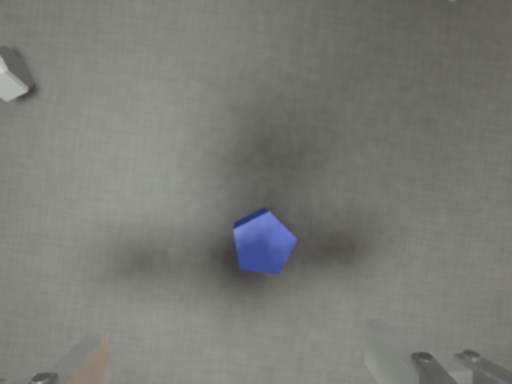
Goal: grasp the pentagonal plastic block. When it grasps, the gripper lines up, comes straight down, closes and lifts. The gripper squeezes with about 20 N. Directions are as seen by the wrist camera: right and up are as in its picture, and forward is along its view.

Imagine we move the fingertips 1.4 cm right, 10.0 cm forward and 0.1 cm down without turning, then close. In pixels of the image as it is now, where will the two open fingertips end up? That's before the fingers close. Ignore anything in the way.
(194, 283) and (336, 277)

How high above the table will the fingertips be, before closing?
1.8 cm

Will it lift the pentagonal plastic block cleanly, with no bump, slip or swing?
No
